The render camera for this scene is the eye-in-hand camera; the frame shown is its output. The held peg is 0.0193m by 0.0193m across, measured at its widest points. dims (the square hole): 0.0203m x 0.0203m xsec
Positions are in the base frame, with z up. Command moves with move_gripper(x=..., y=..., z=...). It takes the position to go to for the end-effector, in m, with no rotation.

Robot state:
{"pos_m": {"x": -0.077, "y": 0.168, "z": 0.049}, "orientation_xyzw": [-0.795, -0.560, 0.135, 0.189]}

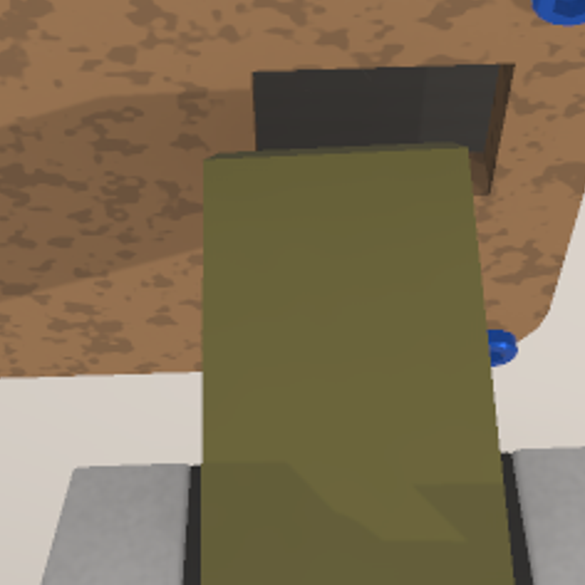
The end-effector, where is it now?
{"x": -0.077, "y": 0.168, "z": 0.049}
